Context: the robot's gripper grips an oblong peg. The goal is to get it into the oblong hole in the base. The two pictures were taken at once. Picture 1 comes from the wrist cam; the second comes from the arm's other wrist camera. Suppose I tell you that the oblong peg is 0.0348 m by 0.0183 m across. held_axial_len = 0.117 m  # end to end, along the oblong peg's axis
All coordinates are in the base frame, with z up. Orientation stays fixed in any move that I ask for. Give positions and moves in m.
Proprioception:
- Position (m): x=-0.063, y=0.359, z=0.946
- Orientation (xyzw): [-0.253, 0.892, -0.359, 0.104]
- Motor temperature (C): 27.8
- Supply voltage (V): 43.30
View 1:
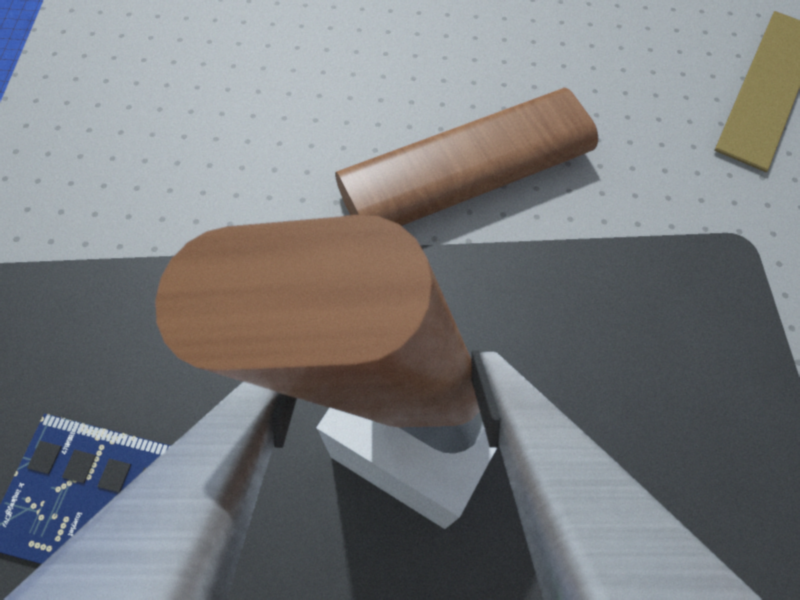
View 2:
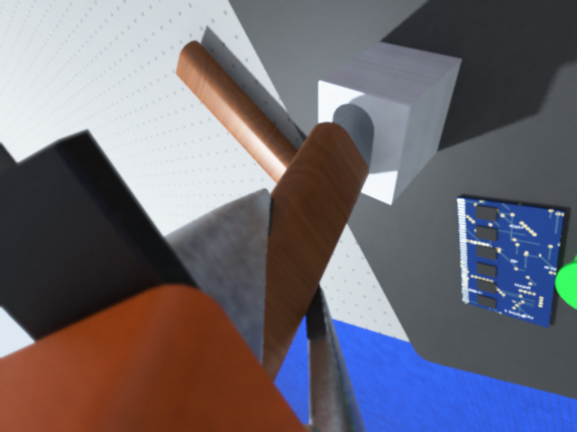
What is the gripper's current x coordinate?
-0.063 m
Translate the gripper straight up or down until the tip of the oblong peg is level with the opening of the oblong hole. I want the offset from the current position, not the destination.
x=0.000, y=0.000, z=-0.009
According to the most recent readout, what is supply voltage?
43.30 V
